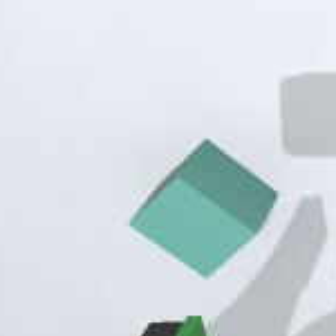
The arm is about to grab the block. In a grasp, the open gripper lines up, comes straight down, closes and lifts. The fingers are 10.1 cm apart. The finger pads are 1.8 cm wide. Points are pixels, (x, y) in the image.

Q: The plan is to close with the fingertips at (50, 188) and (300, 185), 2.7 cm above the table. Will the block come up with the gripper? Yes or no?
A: No
